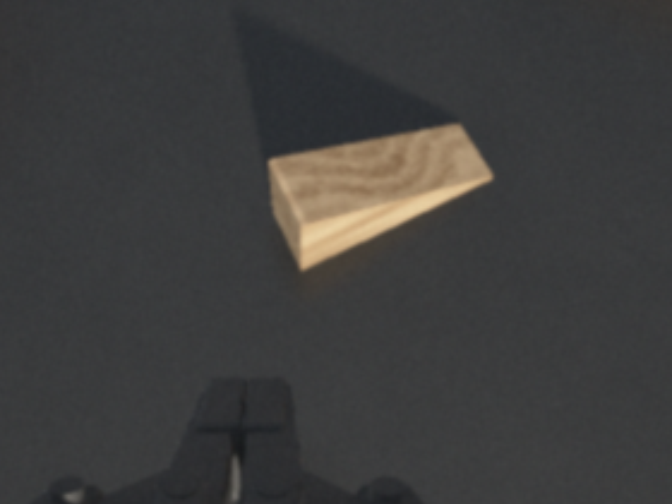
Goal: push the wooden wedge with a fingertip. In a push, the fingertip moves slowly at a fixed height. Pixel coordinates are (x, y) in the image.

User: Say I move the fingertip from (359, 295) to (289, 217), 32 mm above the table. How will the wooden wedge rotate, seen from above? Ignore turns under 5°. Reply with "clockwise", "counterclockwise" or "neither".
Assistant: clockwise
